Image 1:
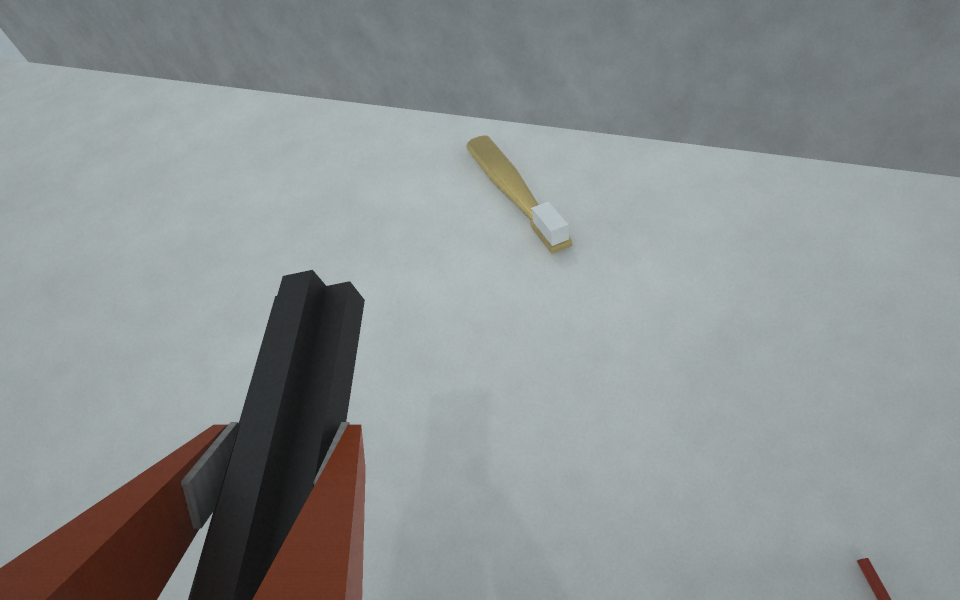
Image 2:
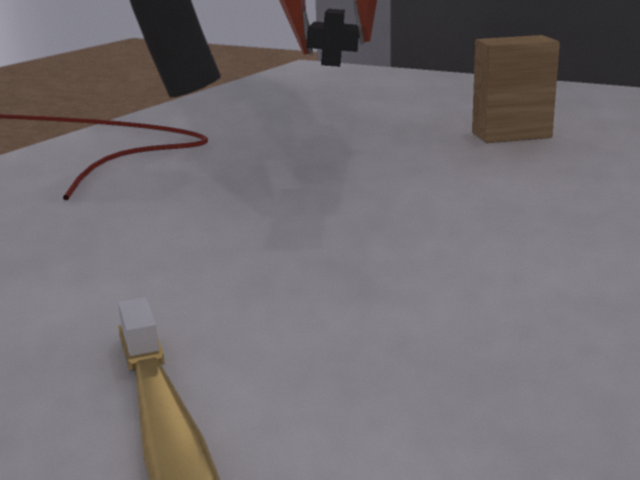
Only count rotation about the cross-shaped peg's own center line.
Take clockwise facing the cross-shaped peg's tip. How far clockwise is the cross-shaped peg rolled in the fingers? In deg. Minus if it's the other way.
16

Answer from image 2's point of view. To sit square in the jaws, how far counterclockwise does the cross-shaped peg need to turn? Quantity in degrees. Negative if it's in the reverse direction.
16

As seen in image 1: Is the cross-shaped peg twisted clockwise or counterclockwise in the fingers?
counterclockwise

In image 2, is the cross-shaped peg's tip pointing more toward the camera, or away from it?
toward

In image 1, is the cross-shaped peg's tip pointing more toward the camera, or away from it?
away
